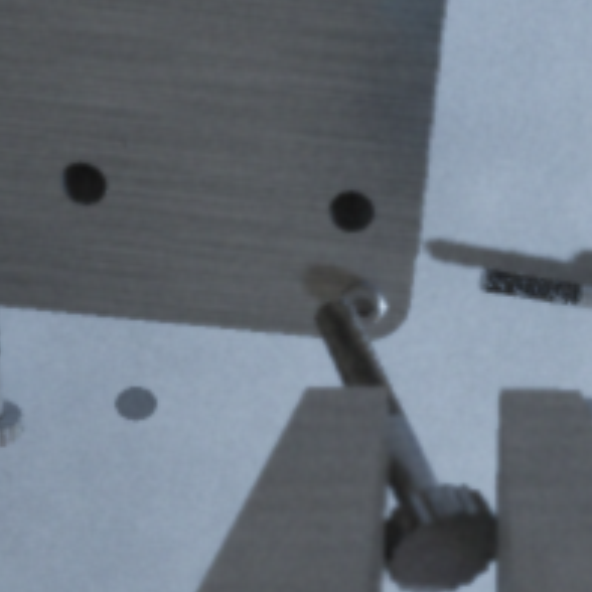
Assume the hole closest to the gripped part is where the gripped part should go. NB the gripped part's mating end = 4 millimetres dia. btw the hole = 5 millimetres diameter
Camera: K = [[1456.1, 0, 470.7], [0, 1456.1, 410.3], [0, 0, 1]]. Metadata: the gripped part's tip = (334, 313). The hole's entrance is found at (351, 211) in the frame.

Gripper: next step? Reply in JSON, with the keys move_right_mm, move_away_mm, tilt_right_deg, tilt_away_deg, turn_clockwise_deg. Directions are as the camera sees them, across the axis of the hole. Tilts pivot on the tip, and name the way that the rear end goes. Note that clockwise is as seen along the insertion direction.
{"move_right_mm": 0.4, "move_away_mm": 2.0, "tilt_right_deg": -21, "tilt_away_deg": -6, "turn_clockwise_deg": 0}
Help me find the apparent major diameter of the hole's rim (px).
46
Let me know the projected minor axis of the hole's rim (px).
41
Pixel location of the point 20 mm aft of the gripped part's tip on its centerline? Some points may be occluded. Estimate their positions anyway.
(400, 455)
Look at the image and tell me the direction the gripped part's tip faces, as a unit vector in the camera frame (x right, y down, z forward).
[-0.34, -0.64, 0.69]
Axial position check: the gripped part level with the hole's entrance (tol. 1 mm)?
no
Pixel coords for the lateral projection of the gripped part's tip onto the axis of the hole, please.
(335, 333)
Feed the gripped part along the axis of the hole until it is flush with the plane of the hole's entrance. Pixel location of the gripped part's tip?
(350, 194)
